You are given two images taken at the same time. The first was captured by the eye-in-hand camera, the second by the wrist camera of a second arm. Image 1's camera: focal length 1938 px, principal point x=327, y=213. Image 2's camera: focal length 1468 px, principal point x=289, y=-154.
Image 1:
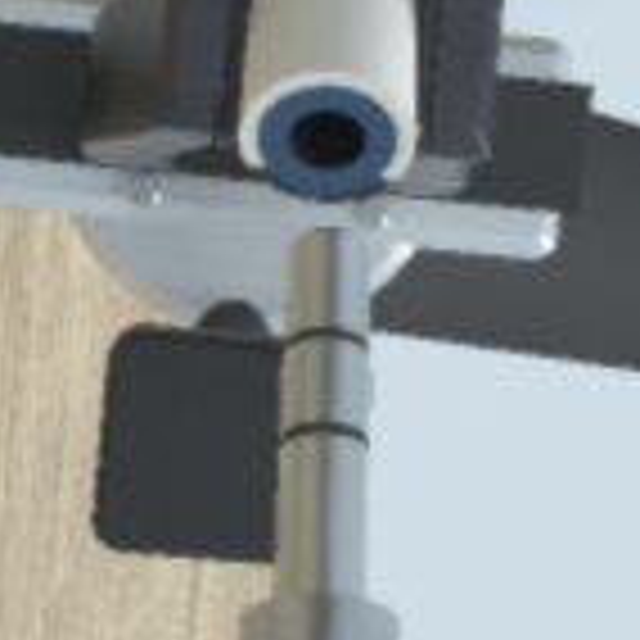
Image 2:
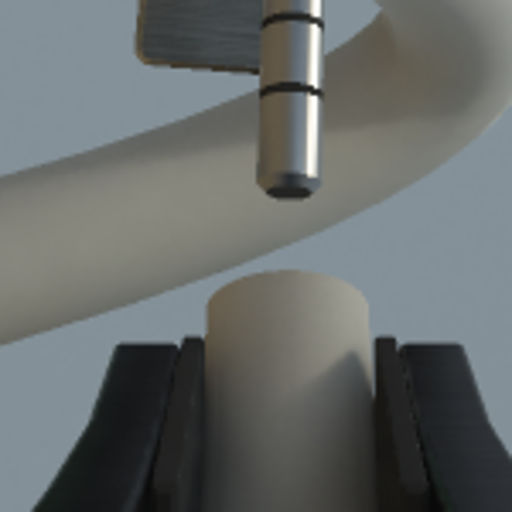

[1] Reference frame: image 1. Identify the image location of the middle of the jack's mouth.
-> x=327, y=139
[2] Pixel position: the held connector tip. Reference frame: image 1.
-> x=329, y=241
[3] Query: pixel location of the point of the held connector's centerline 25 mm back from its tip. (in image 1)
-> x=321, y=552
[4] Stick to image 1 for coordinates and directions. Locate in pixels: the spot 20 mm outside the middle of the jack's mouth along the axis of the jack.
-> x=321, y=321
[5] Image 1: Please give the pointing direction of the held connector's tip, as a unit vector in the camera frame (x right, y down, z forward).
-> [0.02, -0.85, 0.52]
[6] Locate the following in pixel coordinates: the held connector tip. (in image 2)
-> x=288, y=192
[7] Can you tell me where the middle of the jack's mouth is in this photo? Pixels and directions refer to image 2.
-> x=287, y=311
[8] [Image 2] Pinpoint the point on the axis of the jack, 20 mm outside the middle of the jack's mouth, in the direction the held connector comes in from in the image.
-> x=285, y=122
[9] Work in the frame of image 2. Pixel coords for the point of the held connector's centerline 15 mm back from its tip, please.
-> x=292, y=47
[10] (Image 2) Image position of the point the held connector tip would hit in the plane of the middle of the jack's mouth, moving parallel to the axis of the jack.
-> x=290, y=319
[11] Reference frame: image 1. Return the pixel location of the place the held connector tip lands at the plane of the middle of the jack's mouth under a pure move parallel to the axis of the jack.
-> x=332, y=127
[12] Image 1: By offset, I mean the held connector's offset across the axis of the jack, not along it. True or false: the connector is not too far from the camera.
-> True
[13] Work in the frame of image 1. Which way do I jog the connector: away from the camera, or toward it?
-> away
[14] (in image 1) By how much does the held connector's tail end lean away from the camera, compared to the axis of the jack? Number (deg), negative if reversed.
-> 14
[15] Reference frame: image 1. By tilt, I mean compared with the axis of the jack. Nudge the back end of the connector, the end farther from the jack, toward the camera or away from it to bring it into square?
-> Toward the camera
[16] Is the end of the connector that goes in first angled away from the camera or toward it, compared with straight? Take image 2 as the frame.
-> away
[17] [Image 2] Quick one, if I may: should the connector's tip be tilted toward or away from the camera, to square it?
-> Toward
